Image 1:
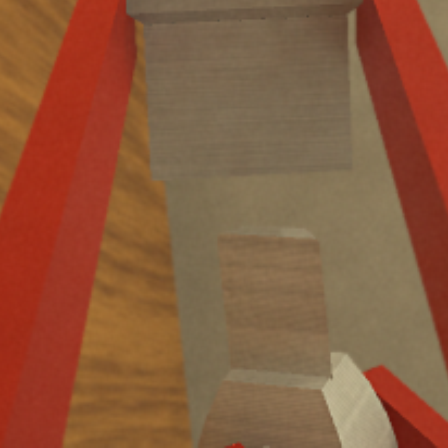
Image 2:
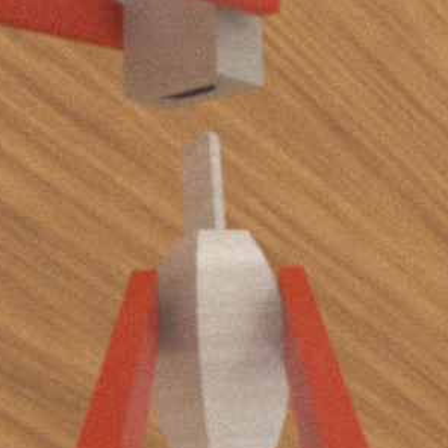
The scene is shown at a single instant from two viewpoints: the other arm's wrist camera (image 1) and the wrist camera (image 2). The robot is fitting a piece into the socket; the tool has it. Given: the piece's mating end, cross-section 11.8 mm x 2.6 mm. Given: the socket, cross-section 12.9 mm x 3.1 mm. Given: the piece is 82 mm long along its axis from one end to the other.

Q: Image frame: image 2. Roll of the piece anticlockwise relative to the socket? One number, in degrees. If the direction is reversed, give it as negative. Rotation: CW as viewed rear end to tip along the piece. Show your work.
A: Across its tip, its midline runs from (194, 140) to (208, 141)
Matched to the socket, that would run from (196, 139) to (206, 142)
So it's rolled about 23° anticlockwise
Answer: 23

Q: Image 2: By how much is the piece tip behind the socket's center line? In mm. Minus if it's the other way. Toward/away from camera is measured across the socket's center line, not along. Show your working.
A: Image 2: tip at (201, 141), socket at (192, 93)
Image 1: tip at (271, 231), socket at (251, 157)
Let g be the gap along the axis, d the offset away from image 2's camera, and s the offset to the right in image 2
s ≈ 1.4 mm
In image 2 it looks 7.6 mm out along the axis: 0.96 g + 0.27 d = 7.6
In image 1 it looks 1.8 mm across the axis (right is positive): -0.68 d + 0.73 s = 1.8
Solving: g = 8.2 mm, d = -1.1 mm
Answer: -1.1

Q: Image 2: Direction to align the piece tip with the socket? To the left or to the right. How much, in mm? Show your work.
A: Tip at (201, 141), socket at (192, 93)
Gap along the axis ≈ 8.2 mm
Pushed straight in, it lands at (200, 90)
Its miss has a component of 8.5 px to the right
Scale that way ≈ 6.22 px/mm
Offset = 8.5 / 6.22 = 1.4 mm
Answer: Left, 1.4 mm

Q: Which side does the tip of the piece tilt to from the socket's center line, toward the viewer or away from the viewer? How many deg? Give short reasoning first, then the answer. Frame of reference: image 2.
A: If it were straight, the piece would be seen about 77° from end-on
It's seen about 75° from end-on
Its rear end leans 77 - 75 = 2° toward the viewer, so its tip points away from the viewer
Answer: Away, 2°
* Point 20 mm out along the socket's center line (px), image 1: (258, 337)
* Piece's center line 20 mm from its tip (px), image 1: (289, 407)
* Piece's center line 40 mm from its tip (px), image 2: (218, 398)
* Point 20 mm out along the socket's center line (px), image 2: (194, 215)
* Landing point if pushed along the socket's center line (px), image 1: (268, 156)
